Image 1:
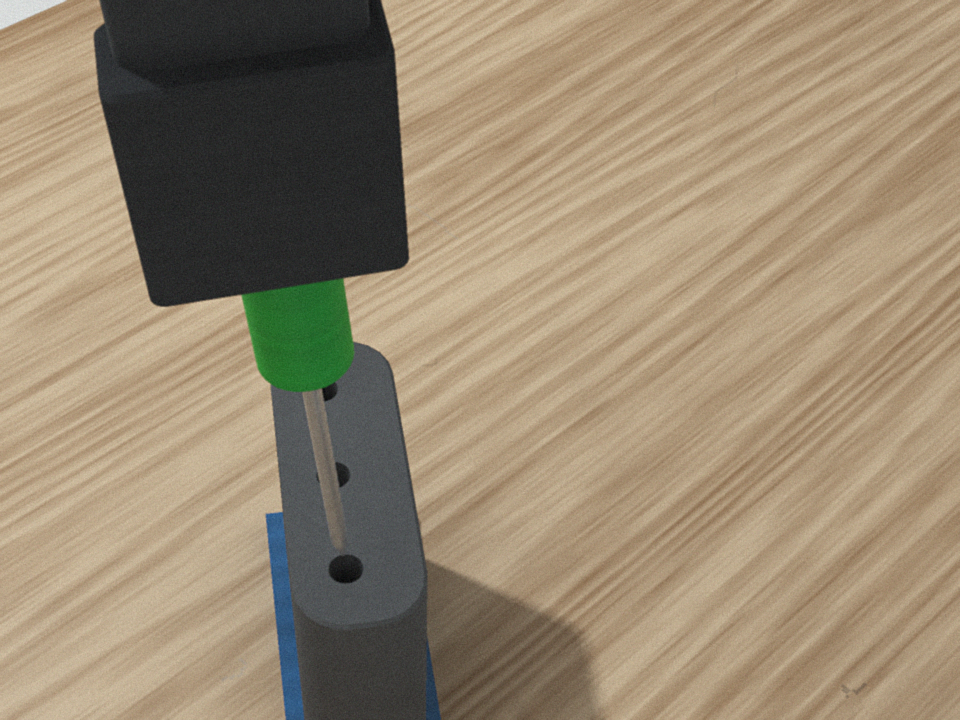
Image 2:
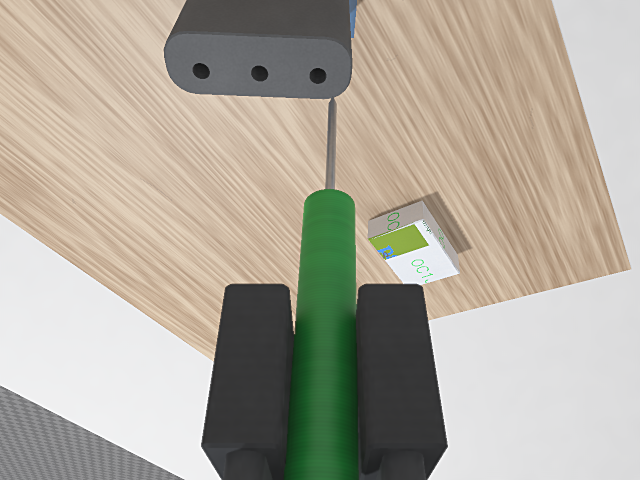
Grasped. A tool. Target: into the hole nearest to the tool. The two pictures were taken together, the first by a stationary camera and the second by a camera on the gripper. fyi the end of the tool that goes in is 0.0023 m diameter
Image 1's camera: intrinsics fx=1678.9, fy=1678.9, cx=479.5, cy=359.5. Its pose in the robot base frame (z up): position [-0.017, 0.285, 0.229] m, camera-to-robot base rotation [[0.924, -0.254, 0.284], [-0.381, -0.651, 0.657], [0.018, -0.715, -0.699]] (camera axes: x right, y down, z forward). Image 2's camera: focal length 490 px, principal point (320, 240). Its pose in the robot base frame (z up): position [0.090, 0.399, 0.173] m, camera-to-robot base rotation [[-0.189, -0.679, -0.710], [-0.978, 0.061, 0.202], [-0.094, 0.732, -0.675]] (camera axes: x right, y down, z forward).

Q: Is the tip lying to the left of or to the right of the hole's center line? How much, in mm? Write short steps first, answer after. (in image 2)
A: Tip at (332, 96), hole at (317, 76)
Gap along the axis ≈ 9.5 mm
Pushed straight in, it lands at (332, 78)
Its miss has a component of 14.9 px right
Scale that way ≈ 3.57 px/mm
Offset = 14.9 / 3.57 = 4.2 mm
Answer: right, 4.2 mm
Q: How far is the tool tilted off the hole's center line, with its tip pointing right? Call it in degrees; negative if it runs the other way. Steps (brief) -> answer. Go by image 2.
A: Tip at (332, 96)
50 mm back along its center line: (328, 244)
If it were straight, that would be at (333, 232)
The difference has a component of 4.2 px left
At about 4.97 px/mm, that's 4.2 / 4.97 = 0.8 mm
Its rear end leans asin(0.8 / 50) = 1° that way, so its tip points right
Answer: 1
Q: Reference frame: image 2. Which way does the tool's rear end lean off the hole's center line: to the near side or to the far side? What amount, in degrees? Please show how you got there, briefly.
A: If it were straight, the tool would be seen about 31° from end-on
It's seen about 35° from end-on
Its rear end leans 35 - 31 = 4° to the far side, so its tip points to the near side
Answer: far side, 4 degrees
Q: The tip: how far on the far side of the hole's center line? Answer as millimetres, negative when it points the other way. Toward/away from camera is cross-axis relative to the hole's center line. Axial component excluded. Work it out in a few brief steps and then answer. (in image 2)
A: Image 2: tip at (332, 96), hole at (317, 76)
Image 1: tip at (342, 554), hole at (345, 568)
Let g be the gap along the axis, d the offset away from image 2's camera, and s the offset to the right in image 2
s ≈ 4.2 mm
In image 2 it looks 5.1 mm out along the axis: 0.48 g + 0.87 d - 0.03 s = 5.1
In image 1 it looks 1.8 mm out along the axis: 0.56 g - 0.08 d - 0.82 s = 1.8
Solving: g = 9.5 mm, d = 0.8 mm
Answer: 0.8
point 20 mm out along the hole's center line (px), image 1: (341, 480)
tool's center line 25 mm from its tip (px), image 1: (320, 435)
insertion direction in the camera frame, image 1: [-0.03, 0.66, 0.75]
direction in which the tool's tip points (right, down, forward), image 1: [0.05, 0.66, 0.75]
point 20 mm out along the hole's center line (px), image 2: (316, 116)
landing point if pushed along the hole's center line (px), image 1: (344, 595)
